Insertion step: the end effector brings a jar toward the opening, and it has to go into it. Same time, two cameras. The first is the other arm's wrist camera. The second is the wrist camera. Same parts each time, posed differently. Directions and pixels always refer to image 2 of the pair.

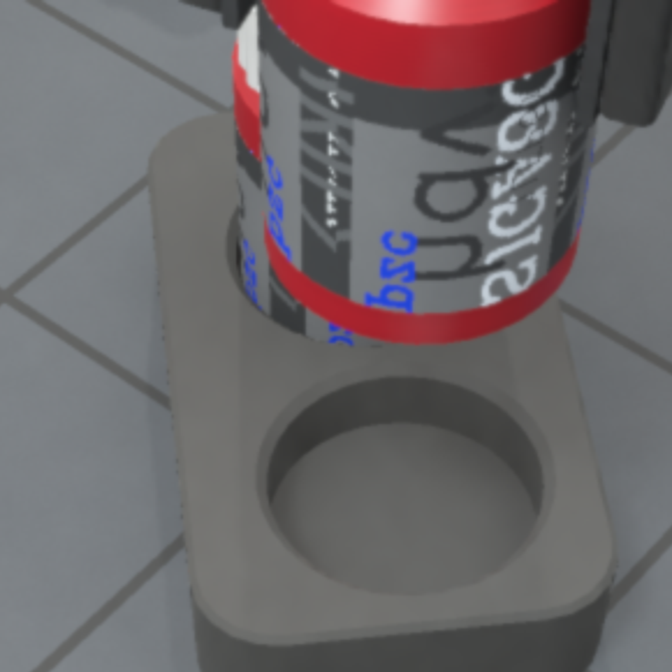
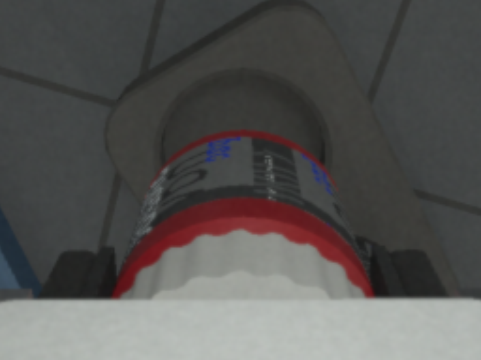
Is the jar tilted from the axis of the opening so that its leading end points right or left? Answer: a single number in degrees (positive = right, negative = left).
0

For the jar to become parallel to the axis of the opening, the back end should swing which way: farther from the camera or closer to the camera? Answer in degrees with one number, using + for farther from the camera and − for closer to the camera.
0

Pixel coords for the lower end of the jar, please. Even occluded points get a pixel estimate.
(242,226)

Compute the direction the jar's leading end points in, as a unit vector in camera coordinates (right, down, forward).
[0.01, -0.45, 0.89]

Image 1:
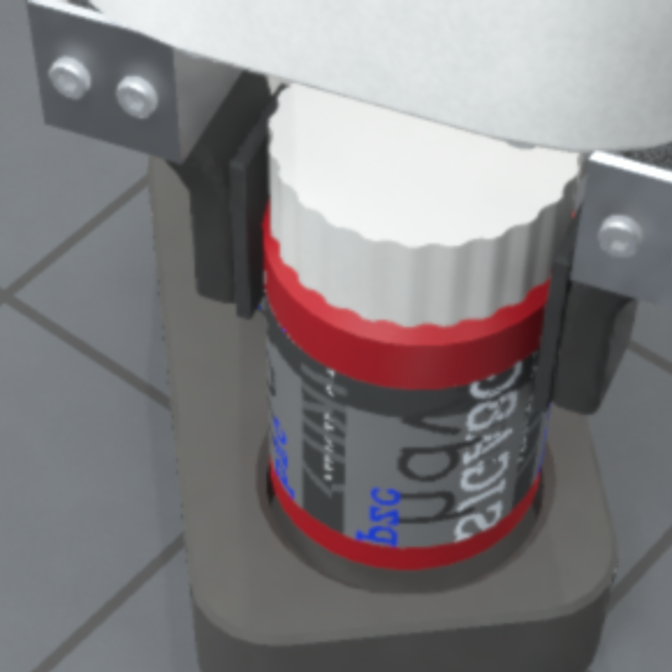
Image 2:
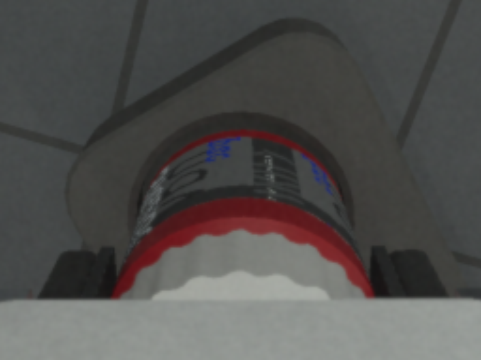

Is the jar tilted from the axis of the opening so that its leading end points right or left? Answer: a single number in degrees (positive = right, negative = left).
0

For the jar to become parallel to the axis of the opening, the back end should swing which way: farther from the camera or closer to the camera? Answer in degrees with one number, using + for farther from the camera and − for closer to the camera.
0

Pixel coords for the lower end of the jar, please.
(242,226)

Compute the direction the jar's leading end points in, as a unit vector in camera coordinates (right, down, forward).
[0.01, -0.45, 0.89]

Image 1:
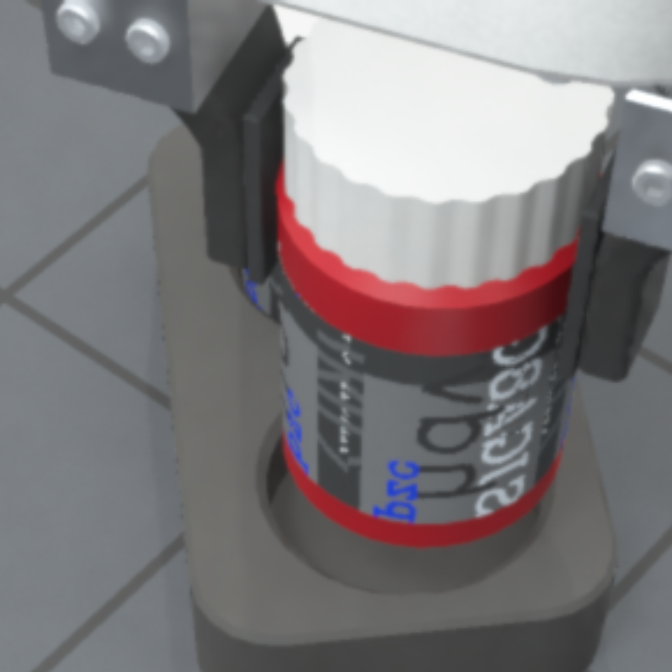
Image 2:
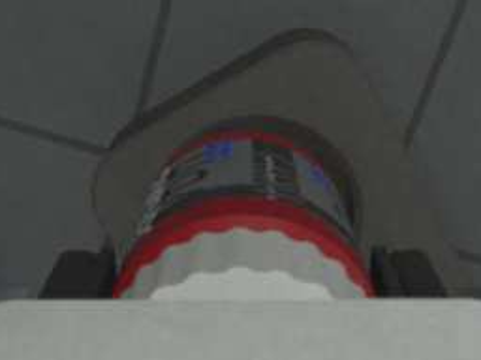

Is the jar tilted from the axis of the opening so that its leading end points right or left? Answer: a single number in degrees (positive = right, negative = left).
0

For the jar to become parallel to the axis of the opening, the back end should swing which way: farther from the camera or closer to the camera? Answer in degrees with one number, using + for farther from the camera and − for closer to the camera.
0

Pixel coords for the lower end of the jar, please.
(242,229)

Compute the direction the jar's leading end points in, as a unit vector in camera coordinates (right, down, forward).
[0.01, -0.44, 0.90]

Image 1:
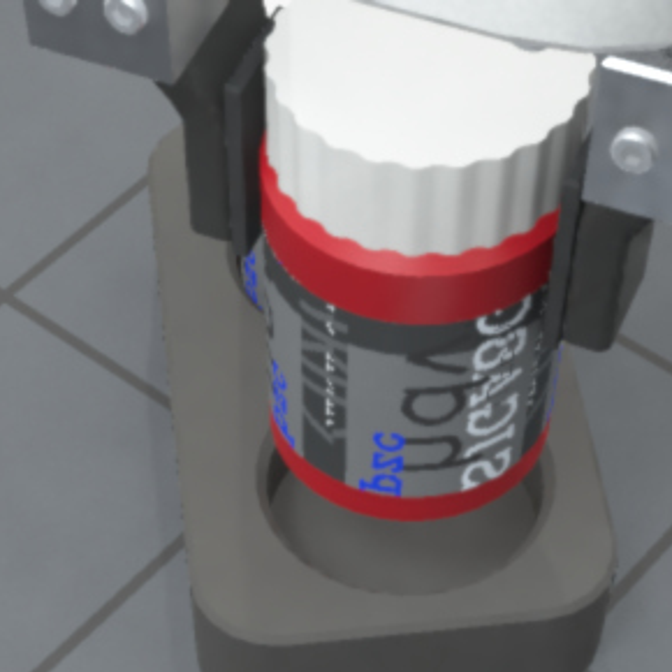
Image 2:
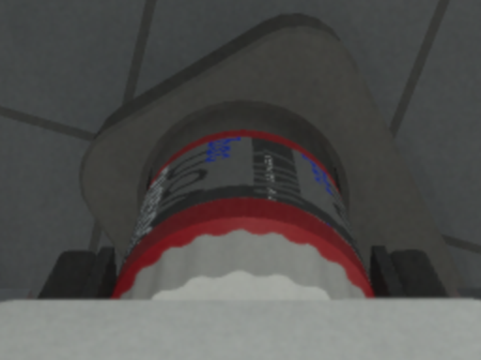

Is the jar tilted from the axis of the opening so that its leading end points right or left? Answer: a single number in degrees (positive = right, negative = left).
0

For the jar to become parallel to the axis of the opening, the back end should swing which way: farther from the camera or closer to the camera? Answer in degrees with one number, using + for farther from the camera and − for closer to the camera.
0

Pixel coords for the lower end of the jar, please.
(242,226)

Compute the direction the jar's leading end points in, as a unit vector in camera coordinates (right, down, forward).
[0.01, -0.45, 0.89]

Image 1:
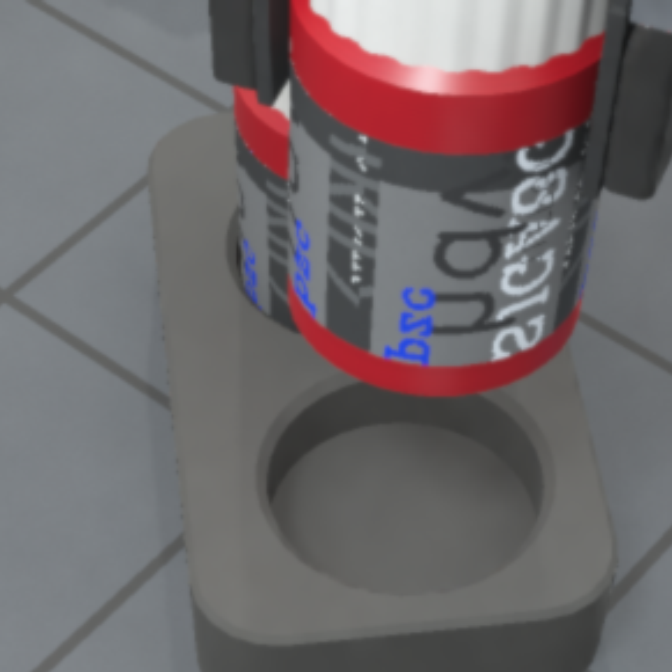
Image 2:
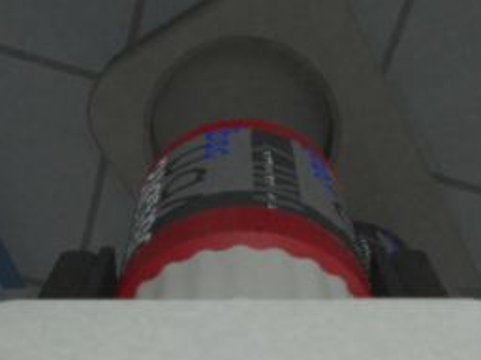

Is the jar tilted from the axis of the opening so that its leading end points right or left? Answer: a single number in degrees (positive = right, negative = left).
0

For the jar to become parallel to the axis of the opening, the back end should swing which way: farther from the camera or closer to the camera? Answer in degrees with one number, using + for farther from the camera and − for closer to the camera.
-4

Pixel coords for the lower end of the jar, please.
(240,214)

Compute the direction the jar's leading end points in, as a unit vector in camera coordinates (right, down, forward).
[0.00, -0.52, 0.85]
